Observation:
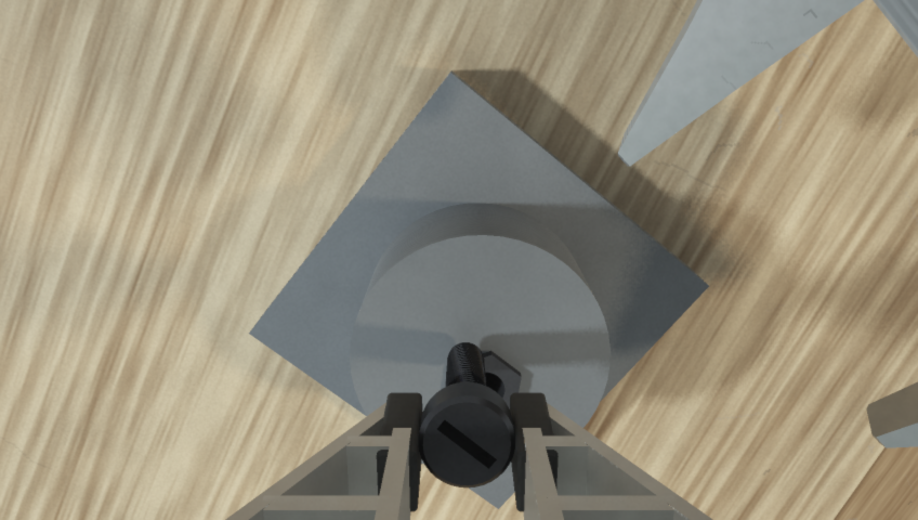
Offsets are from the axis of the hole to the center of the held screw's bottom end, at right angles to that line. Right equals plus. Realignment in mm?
3.9 mm
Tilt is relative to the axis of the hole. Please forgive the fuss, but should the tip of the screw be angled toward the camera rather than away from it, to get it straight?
Yes
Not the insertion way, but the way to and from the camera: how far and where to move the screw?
9.0 mm farther from the camera
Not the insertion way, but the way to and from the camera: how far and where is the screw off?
9.0 mm too close to the camera
